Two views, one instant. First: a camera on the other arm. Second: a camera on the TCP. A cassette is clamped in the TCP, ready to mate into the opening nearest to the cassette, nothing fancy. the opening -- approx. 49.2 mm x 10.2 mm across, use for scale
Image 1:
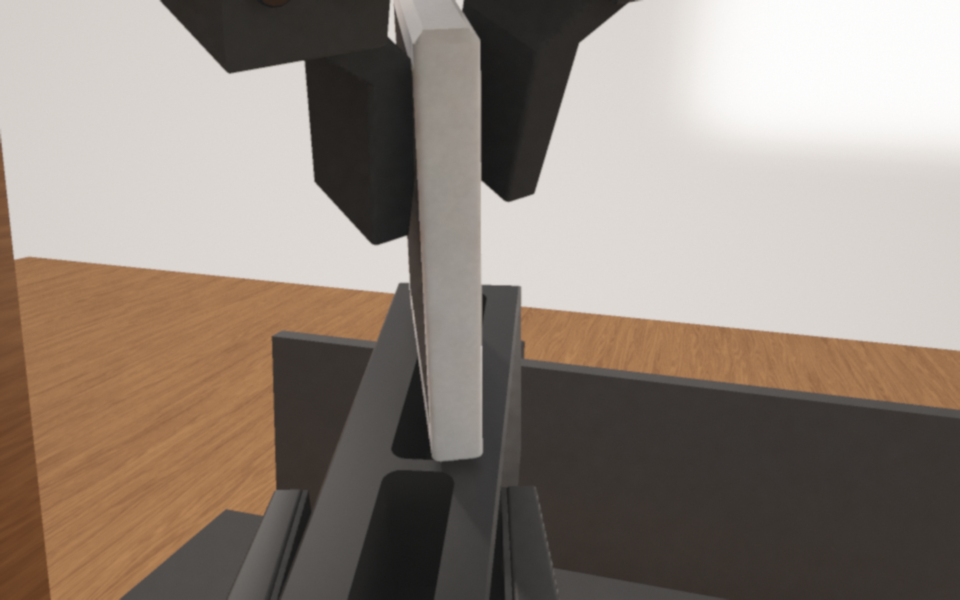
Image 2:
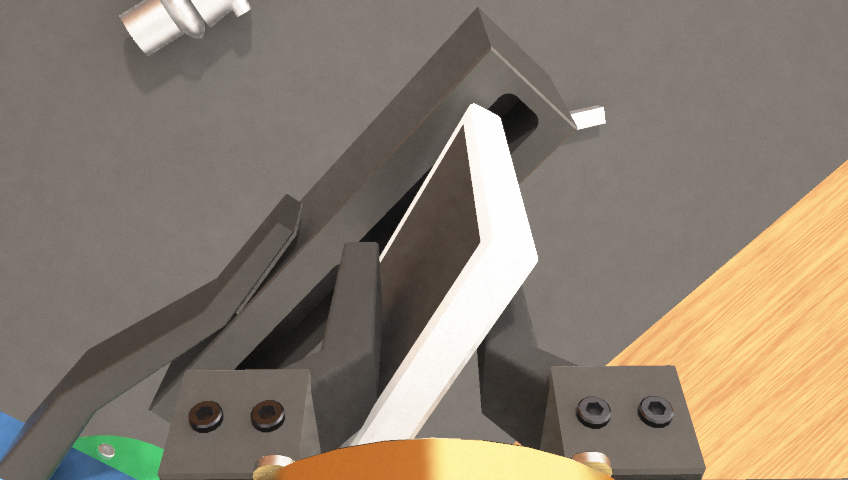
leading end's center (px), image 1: (441, 370)
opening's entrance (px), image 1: (445, 362)
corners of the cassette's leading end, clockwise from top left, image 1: (416, 303), (442, 301), (474, 458), (440, 462)
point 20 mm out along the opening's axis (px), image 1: (439, 257)
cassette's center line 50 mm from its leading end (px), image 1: (430, 66)
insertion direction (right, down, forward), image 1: [0.02, 0.87, 0.50]
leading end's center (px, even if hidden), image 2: (430, 201)
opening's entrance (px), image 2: (442, 189)
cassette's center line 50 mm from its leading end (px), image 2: (434, 336)
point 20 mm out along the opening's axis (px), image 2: (444, 230)
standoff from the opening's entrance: 0.7 mm
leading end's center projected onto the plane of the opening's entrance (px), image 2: (430, 199)
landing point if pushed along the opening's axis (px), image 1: (441, 374)
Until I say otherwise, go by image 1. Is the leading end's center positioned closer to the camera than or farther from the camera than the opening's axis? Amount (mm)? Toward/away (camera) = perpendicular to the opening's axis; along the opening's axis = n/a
closer, 3.3 mm
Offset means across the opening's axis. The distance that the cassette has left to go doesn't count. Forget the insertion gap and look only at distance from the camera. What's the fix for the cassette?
Move it away from the camera.
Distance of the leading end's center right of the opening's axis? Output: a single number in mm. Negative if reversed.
-0.8
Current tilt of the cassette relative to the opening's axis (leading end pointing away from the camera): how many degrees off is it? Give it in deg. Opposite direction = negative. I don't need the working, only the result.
1
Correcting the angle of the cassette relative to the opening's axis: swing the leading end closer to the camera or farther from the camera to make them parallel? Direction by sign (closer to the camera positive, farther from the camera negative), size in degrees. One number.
1
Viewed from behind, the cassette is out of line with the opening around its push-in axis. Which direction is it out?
Counterclockwise
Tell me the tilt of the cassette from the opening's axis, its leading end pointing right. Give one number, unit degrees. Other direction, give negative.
-1
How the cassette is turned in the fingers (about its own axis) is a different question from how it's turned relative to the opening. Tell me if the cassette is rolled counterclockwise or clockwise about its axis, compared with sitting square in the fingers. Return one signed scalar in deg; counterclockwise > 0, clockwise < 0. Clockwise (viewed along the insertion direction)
-29
